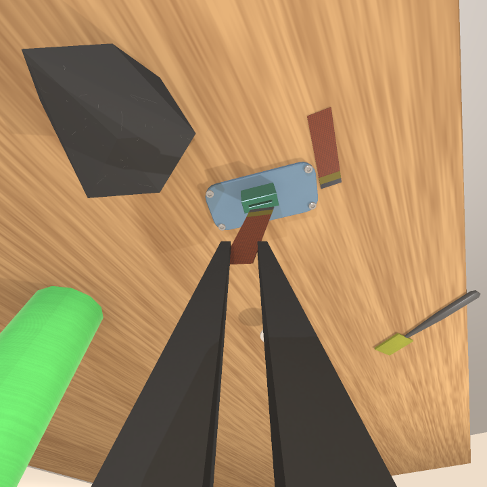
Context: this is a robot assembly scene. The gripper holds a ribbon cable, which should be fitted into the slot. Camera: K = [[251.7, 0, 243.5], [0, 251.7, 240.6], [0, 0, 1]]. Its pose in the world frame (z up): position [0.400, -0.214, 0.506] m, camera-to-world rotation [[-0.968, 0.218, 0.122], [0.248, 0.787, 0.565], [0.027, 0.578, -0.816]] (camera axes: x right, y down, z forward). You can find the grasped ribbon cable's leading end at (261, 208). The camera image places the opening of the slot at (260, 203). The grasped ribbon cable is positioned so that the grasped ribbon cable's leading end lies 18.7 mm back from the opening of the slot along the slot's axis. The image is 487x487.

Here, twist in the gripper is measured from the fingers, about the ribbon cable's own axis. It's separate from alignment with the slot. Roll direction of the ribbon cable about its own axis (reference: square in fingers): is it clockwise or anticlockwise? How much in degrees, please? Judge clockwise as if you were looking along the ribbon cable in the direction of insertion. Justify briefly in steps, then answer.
Across its tip, its midline runs from (250, 210) to (274, 207)
Square in the fingers, that would run from (249, 207) to (274, 210)
So it's rolled about 16° anticlockwise
So: anticlockwise, 16°

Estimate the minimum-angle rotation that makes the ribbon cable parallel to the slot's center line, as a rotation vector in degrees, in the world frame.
[-3, -17, 0]

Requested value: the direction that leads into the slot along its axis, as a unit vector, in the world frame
[0.00, 0.00, -1.00]

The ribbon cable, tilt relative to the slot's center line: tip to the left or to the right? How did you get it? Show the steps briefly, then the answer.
Tip at (261, 208)
50 mm back along its center line: (241, 254)
If it were straight, that would be at (270, 255)
The difference has a component of 28.6 px to the left
At about 1.96 px/mm, that's 28.6 / 1.96 = 14.6 mm
Its rear end leans asin(14.6 / 50) = 17° that way, so its tip points to the right
So: right

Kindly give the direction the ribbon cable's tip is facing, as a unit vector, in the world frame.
[-0.29, 0.06, -0.96]

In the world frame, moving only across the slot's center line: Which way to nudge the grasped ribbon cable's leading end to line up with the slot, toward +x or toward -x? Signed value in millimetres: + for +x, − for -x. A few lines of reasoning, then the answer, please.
Move to the right ≈ -0.5 mm, along [-1.00, 0.05, 0.00]
Move away from the viewer ≈ 5.9 mm, along [0.05, 1.00, 0.00]
x: -0.5 × -1.0 + 5.9 × 0.05 = 0.8 mm
So: 0.8

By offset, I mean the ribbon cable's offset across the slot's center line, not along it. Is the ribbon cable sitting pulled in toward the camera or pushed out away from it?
Pulled in toward the camera, 5.9 mm.

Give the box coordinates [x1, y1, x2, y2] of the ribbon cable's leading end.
[250, 206, 274, 210]

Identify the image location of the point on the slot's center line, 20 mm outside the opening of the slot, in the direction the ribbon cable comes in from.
(262, 217)

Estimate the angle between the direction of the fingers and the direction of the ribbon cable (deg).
17°

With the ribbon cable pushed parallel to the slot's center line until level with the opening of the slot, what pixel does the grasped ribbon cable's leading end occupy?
(259, 196)

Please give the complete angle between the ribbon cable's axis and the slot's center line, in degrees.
17°

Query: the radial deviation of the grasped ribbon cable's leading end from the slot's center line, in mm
5.9 mm
